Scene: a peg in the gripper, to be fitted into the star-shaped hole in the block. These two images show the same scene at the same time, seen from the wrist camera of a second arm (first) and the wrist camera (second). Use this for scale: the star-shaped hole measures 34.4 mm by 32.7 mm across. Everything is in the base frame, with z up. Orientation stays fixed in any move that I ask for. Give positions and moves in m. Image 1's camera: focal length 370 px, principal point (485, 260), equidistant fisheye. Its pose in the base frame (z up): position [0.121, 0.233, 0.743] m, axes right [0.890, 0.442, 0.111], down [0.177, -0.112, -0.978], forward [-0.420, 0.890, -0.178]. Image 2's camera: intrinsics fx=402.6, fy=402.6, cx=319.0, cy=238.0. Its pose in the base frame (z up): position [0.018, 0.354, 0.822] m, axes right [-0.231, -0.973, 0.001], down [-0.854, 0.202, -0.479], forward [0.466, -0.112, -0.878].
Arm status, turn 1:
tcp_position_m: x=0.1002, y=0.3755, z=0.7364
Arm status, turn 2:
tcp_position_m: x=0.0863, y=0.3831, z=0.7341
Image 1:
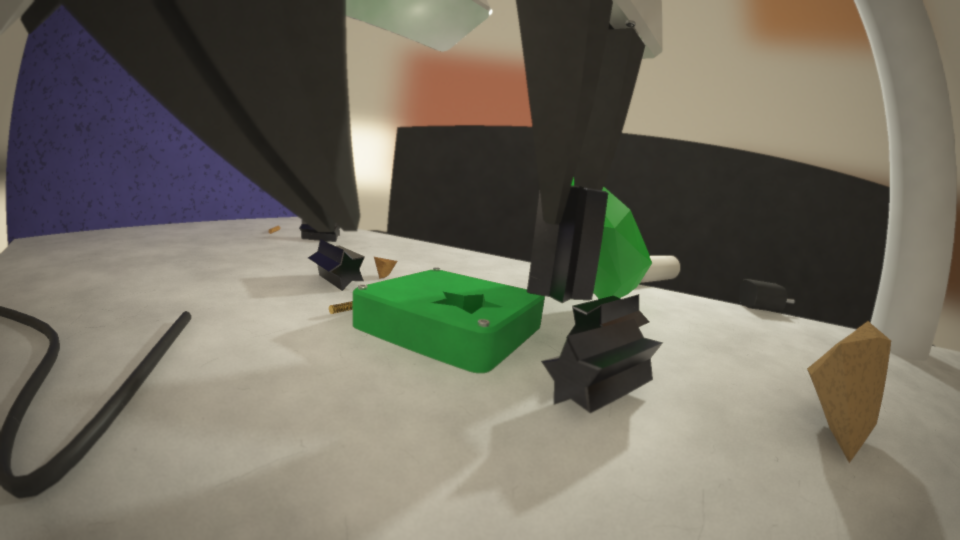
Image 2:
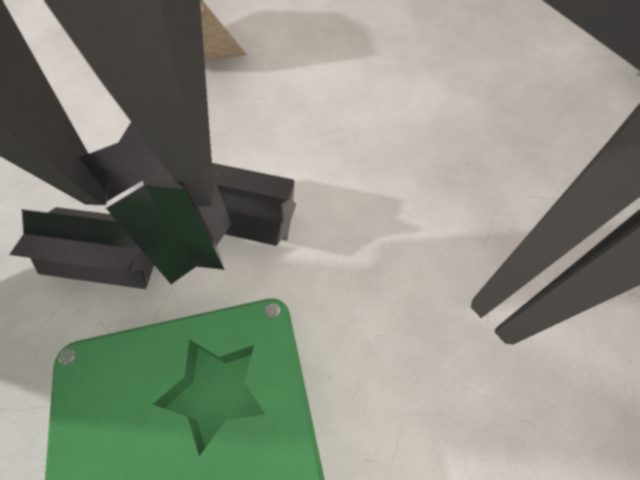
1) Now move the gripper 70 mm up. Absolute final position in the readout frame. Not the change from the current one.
x=0.0863, y=0.3831, z=0.8041
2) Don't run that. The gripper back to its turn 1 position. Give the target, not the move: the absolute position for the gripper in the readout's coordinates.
x=0.1002, y=0.3755, z=0.7364
